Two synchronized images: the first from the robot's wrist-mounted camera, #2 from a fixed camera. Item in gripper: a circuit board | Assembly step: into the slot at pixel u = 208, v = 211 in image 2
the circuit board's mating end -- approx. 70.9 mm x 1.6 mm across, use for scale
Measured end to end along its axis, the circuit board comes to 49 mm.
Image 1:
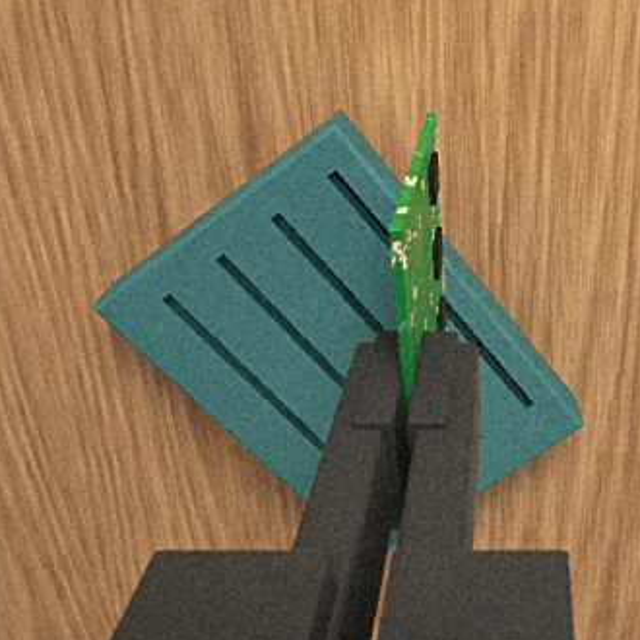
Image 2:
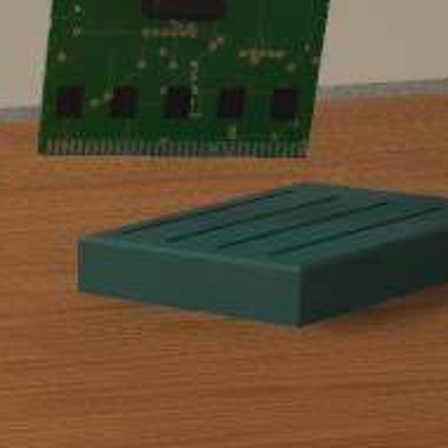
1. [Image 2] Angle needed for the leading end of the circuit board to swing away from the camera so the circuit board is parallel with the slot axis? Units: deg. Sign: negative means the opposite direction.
-4.3

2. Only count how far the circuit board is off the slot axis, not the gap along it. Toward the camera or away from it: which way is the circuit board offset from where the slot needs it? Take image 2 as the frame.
Toward

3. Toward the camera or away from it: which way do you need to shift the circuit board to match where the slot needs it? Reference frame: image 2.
Away

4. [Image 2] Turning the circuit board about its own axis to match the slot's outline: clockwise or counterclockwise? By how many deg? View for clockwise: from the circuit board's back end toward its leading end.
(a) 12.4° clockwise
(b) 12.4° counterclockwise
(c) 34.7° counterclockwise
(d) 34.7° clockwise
c

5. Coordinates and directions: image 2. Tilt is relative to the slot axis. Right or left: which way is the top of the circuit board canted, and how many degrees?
Right, 6.2 degrees

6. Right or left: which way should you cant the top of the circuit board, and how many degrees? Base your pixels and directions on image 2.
Left, 6.2 degrees
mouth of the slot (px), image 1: (438, 299)
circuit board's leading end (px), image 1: (441, 286)
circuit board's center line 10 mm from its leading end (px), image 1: (436, 312)
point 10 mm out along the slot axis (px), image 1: (439, 319)
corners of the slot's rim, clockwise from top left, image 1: (329, 179), (338, 172), (532, 401), (524, 407)
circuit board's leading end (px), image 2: (171, 155)
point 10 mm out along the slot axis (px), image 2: (209, 173)
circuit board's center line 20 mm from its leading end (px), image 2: (181, 77)
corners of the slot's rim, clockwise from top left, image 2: (116, 233), (288, 190), (295, 191), (124, 234)
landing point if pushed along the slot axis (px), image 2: (170, 214)
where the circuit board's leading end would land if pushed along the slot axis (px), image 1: (440, 257)

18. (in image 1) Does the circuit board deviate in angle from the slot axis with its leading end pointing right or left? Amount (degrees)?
5.8° right

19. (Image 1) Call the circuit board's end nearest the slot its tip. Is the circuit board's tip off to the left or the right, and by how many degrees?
The right, 5.8°

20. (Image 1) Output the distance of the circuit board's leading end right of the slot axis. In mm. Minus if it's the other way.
0.6
